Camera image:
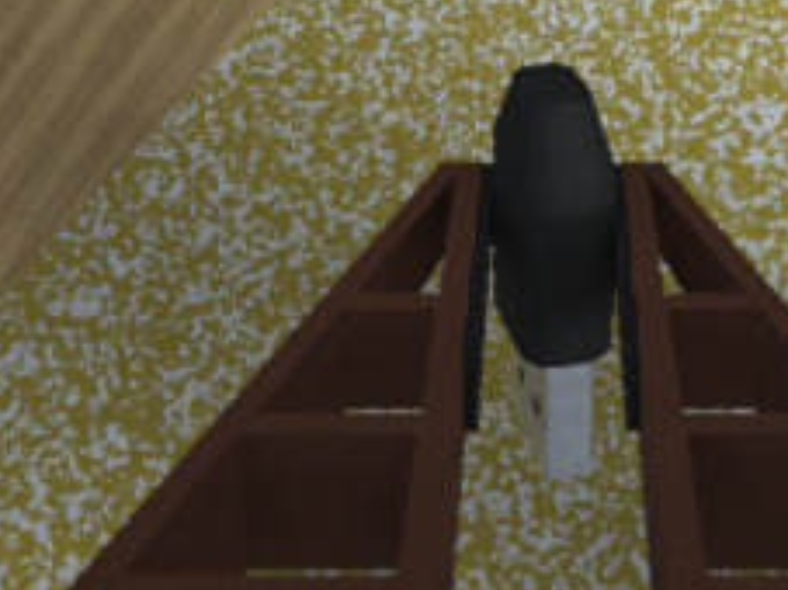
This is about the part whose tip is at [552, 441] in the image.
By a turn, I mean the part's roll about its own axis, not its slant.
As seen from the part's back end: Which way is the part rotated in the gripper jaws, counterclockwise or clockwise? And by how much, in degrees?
16° counterclockwise

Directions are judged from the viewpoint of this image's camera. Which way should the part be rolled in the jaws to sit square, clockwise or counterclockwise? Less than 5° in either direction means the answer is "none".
clockwise
